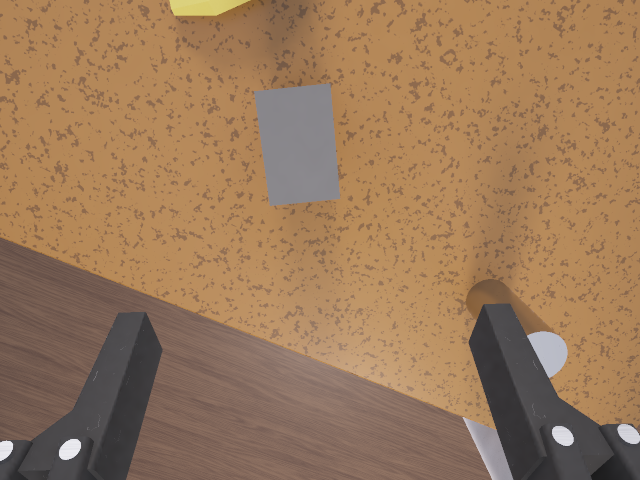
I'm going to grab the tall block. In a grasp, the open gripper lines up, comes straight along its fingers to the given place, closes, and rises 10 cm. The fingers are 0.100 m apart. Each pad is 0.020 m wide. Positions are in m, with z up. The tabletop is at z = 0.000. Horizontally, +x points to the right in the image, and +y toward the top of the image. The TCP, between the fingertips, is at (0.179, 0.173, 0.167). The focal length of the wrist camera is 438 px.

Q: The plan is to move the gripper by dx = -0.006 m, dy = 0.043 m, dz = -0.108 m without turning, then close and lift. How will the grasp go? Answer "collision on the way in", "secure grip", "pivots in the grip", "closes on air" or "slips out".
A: secure grip

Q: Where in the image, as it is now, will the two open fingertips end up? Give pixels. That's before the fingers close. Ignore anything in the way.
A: (204, 152) and (398, 148)
